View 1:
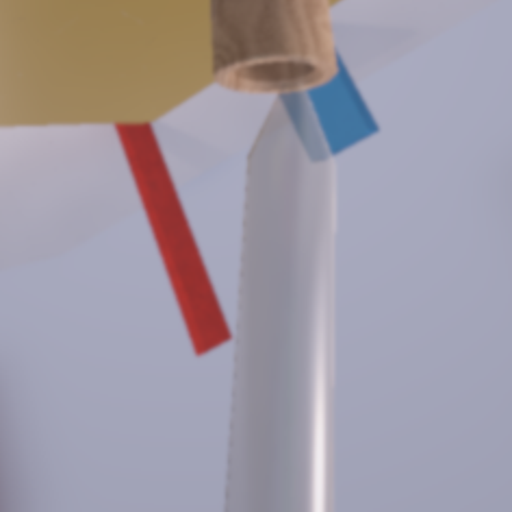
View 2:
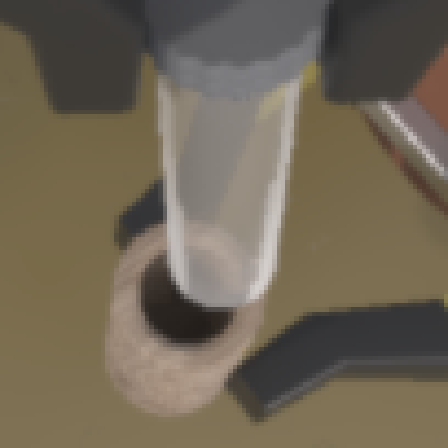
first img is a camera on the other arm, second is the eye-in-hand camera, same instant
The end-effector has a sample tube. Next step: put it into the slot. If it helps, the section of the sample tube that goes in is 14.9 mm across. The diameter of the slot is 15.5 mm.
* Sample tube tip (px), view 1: [293, 84]
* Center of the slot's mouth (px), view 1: [274, 77]
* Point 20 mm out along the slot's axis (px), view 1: [284, 189]
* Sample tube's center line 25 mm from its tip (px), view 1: [288, 234]
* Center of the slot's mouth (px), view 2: [189, 292]
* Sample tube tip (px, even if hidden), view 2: [220, 288]
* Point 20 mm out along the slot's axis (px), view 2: [201, 258]
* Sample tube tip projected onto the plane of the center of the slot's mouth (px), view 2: [219, 292]
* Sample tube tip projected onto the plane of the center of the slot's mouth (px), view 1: [292, 70]

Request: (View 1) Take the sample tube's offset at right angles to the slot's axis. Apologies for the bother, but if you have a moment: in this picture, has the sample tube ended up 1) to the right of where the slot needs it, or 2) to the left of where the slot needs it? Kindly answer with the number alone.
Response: 1

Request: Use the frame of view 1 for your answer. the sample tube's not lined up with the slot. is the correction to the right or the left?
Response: to the left

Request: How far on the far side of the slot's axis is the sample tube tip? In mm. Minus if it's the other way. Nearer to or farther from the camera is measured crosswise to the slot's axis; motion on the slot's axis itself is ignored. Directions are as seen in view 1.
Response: -3.1

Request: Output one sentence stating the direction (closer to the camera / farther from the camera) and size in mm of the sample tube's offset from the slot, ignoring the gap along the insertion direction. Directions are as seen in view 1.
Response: The sample tube is 3.1 mm closer to the camera.
